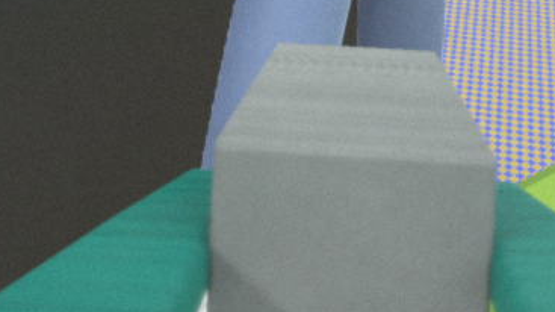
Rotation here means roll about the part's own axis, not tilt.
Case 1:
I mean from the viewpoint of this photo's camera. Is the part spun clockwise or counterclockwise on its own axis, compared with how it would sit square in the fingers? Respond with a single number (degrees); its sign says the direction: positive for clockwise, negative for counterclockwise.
1.4

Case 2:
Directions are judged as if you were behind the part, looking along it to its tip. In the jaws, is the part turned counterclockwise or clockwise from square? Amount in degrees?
1.4 deg clockwise

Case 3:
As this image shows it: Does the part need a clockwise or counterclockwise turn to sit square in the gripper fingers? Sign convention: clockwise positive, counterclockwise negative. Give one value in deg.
-1.4
